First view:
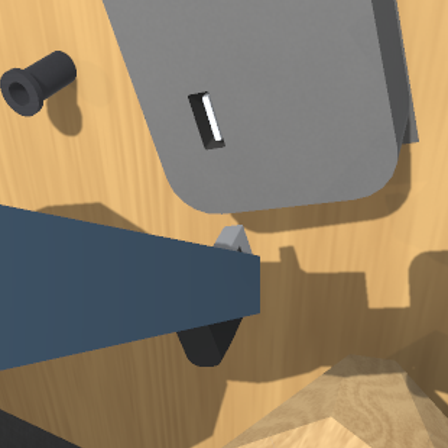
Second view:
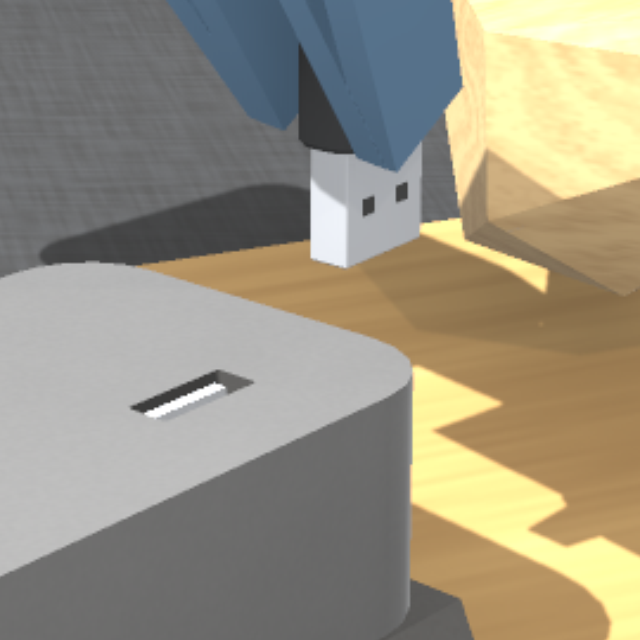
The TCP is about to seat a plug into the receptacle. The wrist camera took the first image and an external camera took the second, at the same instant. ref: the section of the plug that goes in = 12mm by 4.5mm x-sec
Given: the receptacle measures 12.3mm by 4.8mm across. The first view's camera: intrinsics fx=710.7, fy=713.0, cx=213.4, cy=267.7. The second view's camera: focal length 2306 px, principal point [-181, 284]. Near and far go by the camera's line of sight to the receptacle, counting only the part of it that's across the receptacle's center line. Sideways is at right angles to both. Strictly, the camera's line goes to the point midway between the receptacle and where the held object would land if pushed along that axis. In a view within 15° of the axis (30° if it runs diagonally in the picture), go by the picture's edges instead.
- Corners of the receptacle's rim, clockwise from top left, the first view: [187, 95], [208, 91], [225, 146], [204, 150]
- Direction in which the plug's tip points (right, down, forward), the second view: [0.07, 0.93, 0.35]
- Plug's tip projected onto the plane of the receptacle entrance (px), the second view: [365, 310]
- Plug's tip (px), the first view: [241, 248]
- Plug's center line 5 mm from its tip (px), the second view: [366, 201]
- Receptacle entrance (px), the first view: [206, 121]
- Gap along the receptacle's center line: 6.5 mm
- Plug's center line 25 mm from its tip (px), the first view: [204, 320]
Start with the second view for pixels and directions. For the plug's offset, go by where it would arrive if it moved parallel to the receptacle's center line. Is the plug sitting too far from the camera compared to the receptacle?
Yes
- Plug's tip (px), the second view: [365, 248]
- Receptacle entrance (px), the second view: [192, 394]
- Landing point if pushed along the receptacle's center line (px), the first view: [249, 232]
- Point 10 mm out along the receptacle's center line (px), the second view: [190, 294]
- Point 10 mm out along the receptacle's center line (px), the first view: [190, 142]
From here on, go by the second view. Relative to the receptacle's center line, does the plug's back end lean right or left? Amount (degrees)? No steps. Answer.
0 degrees
